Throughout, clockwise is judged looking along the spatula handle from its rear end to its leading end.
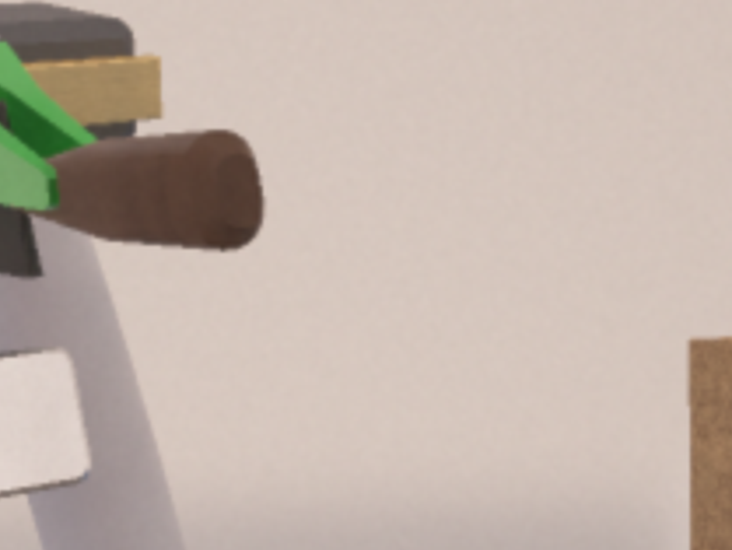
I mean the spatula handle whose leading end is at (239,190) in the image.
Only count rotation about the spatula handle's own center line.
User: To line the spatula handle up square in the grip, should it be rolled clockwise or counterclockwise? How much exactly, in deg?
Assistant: 6 degrees counterclockwise
